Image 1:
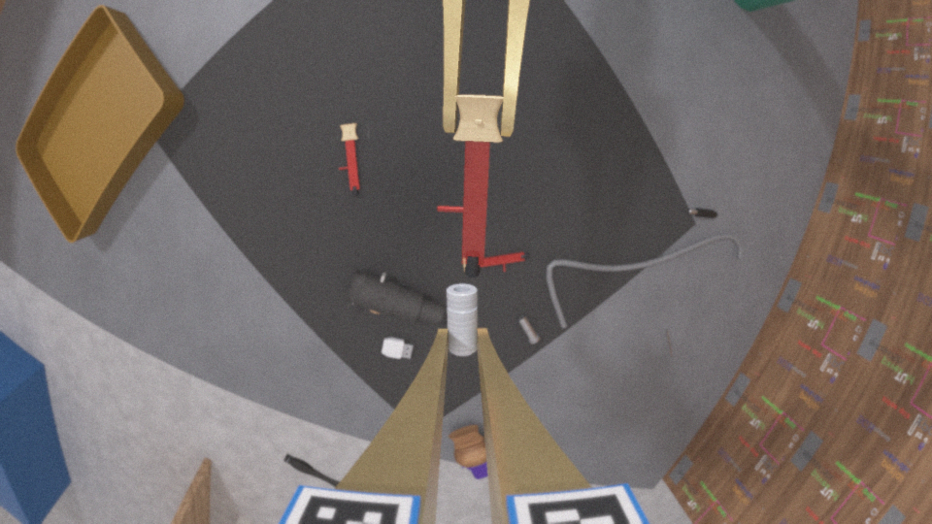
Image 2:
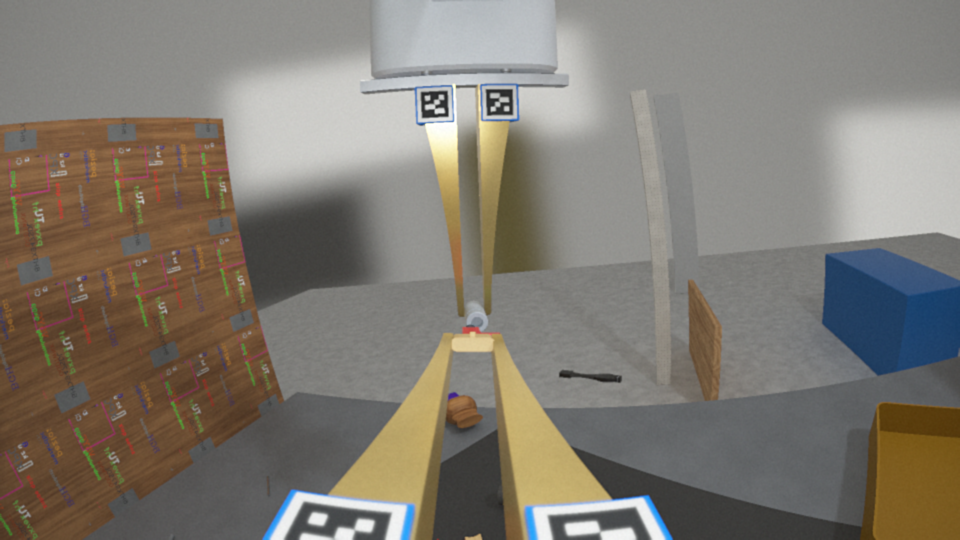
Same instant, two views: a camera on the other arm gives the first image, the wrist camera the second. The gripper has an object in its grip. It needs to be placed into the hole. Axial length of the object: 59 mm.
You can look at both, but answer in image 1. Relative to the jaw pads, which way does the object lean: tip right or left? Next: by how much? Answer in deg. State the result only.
right, 1°
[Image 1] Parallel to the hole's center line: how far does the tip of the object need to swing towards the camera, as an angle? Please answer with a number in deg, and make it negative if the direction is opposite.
13
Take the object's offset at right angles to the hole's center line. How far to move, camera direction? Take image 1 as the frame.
2 mm toward the camera.
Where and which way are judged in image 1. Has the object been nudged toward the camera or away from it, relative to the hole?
Away from it
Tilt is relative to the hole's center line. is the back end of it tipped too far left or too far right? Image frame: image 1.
right
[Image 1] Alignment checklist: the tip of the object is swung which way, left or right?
left
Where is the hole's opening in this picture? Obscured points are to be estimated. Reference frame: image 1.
(461, 288)
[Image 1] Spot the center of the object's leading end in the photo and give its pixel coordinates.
(472, 274)
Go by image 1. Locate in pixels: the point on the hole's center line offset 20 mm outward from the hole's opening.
(460, 231)
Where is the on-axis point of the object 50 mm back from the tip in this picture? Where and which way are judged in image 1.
(478, 126)
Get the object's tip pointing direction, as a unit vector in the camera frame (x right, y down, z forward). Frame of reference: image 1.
[-0.02, 0.86, 0.50]
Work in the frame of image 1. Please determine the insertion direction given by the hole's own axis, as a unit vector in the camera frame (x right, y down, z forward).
[0.01, 0.96, 0.29]
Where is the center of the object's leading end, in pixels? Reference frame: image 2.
(470, 329)
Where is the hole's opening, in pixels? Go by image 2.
(477, 322)
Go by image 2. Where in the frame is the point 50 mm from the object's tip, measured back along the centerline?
(472, 341)
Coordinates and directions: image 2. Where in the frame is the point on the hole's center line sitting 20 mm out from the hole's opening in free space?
(480, 336)
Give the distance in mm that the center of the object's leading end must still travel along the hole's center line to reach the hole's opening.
5 mm
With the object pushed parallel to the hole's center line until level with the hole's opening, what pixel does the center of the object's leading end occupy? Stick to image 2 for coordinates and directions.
(469, 326)
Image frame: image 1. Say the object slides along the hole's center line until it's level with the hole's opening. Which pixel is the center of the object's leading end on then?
(472, 287)
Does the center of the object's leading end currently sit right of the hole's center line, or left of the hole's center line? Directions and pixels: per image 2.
left
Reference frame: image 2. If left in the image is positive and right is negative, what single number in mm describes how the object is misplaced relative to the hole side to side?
+4 mm
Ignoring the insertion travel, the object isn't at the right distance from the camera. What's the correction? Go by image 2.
Bring it closer to the camera.
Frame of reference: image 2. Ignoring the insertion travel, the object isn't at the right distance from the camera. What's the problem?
It's too far from the camera.
